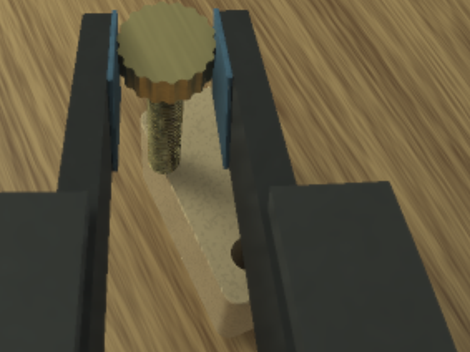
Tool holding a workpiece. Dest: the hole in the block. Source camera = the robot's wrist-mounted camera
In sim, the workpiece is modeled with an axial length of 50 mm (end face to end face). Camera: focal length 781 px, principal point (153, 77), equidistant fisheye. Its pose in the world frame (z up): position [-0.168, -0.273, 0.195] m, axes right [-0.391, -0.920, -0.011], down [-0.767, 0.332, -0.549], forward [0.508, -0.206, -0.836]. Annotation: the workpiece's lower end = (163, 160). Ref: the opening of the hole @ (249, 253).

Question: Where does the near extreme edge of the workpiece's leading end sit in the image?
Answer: (161, 174)
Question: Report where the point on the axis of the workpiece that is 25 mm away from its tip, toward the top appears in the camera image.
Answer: (165, 108)
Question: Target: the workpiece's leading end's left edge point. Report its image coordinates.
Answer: (148, 158)
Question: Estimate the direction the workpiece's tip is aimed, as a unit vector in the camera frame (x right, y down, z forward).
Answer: [0.00, 0.54, 0.84]
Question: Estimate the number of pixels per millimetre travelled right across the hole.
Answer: 4.2
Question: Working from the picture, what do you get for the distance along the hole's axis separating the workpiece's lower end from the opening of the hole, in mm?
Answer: 2.4
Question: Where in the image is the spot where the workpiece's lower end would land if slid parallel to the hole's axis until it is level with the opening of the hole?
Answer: (163, 165)
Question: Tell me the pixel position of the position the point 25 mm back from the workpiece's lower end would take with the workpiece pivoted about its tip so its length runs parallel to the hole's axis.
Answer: (164, 108)
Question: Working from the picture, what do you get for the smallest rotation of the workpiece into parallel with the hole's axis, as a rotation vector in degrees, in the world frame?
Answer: [0, 1, 0]
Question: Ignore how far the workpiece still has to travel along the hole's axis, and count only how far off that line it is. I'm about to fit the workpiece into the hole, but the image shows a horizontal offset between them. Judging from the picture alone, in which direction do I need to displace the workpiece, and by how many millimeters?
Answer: Right, 23.0 mm.
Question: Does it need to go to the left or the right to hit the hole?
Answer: right
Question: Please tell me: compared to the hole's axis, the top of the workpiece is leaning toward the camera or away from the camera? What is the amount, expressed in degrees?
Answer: 0.3° toward
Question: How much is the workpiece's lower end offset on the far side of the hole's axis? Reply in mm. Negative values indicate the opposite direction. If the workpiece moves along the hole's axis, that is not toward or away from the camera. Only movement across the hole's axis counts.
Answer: 20.5
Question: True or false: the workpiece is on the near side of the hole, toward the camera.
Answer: False
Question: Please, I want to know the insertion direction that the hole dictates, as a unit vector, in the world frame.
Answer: [0.00, 0.00, -1.00]
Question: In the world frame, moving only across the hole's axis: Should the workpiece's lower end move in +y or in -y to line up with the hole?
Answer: -y
